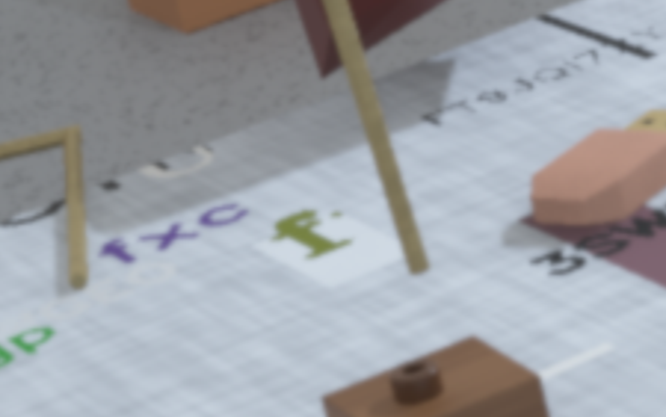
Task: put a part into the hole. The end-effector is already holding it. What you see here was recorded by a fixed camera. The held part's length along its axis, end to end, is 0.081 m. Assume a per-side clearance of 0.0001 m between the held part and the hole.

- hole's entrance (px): [412, 368]
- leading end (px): [420, 271]
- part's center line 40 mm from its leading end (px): [338, 12]
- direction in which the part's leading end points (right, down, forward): [0.27, 0.94, 0.19]
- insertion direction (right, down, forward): [0.18, 0.92, 0.34]
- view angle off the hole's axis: 67°
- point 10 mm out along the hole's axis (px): [397, 306]
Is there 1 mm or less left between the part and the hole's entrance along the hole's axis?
no
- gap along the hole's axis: 13 mm
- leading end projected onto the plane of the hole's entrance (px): [439, 349]
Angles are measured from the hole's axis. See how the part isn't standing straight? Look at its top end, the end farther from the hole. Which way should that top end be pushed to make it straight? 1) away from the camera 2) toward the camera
2
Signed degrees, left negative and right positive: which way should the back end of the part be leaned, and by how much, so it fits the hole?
+4°
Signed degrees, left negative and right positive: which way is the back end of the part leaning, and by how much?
-4°
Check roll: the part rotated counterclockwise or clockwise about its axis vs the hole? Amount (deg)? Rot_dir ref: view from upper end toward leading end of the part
Unclear from this view: somewhere between 6° clockwise and 52° counterclockwise. I'd look again from closer, or from another side.
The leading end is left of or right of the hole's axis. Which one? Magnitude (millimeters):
right, 4 mm
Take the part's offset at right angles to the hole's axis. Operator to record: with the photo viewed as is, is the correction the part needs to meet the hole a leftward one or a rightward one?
Leftward
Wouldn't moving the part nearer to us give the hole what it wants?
Yes
